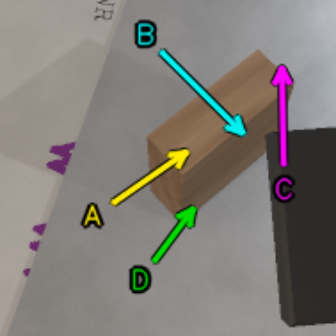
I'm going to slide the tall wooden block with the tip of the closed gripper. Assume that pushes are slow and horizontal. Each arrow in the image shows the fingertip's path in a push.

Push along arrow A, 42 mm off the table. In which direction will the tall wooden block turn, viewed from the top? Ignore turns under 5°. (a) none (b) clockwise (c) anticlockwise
a
